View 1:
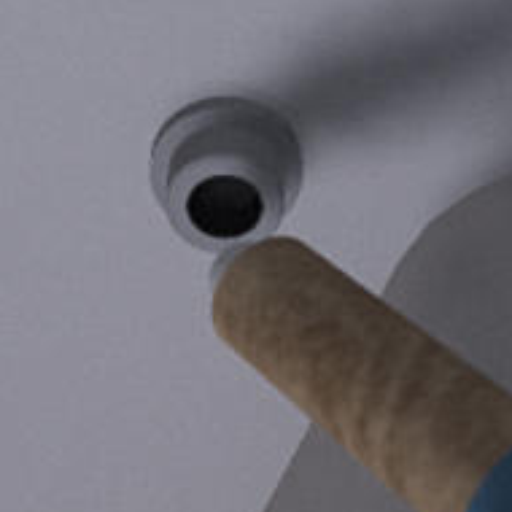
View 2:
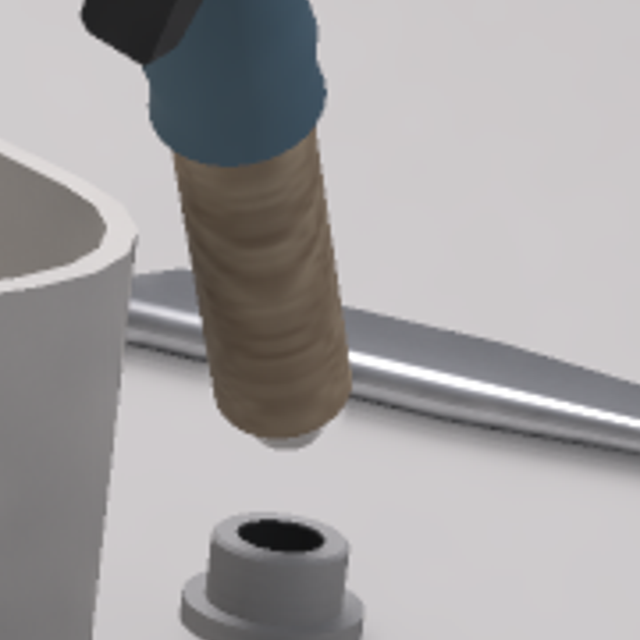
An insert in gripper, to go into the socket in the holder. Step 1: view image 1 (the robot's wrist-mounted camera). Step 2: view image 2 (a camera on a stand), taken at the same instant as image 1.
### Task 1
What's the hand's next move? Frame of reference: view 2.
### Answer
Tilt the insert's rear end 10 deg to the right and 32 deg further from the camera, pivoting on its tip. Shift the insert 0.6 mm to the right and 1.3 mm further from the camera. Then push it straight in.
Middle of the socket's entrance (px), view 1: [224, 207]
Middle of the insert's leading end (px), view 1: [237, 271]
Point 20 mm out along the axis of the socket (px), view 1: [219, 327]
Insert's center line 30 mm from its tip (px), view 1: [428, 424]
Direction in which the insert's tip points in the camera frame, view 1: [-0.57, -0.42, 0.71]
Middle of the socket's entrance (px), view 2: [281, 535]
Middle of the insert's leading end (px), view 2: [288, 422]
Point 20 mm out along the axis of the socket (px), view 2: [307, 325]
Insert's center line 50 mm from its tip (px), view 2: [228, 43]
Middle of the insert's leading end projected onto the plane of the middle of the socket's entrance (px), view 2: [274, 540]
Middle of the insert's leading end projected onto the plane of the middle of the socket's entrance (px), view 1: [239, 206]
